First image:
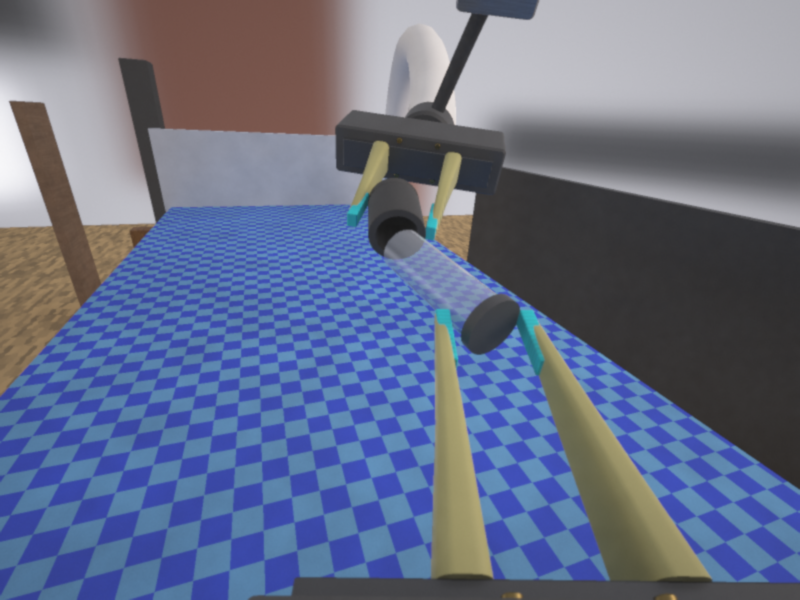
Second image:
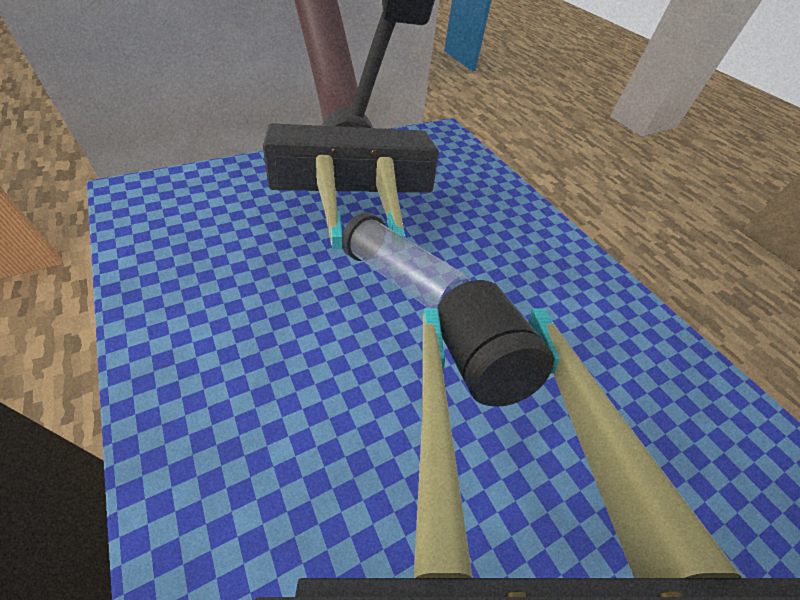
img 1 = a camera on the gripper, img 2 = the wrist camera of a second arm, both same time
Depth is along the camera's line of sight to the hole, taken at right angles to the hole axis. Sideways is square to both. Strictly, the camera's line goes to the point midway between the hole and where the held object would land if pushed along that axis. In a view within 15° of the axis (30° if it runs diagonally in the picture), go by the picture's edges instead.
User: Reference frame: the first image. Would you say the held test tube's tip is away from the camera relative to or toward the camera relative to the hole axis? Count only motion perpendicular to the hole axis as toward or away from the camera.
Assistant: away

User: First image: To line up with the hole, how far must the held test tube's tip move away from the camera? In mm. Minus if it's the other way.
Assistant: -2

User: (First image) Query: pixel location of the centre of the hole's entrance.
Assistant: [397, 235]

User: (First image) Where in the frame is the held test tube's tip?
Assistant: [401, 249]

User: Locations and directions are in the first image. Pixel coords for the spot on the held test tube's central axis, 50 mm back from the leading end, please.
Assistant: [450, 290]

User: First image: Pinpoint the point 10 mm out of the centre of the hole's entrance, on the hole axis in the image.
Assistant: [398, 244]

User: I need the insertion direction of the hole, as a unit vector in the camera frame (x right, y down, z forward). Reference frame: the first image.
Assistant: [-0.06, -0.67, 0.74]

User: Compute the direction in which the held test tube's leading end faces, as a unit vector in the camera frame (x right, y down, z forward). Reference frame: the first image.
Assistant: [-0.52, -0.55, 0.66]

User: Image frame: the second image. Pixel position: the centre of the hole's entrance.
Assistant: [469, 310]

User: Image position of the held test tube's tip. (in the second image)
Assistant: [456, 298]

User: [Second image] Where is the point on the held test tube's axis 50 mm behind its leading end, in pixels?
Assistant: [396, 258]

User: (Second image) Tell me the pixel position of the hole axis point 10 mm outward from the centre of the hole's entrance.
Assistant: [462, 299]

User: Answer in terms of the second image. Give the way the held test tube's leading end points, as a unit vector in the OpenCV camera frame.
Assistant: [0.66, 0.51, -0.56]

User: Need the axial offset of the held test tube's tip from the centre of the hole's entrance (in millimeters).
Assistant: 14 mm

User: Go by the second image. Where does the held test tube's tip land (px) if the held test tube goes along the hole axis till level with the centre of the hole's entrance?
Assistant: [465, 313]

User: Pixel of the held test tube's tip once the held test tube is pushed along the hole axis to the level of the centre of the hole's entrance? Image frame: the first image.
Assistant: [400, 237]
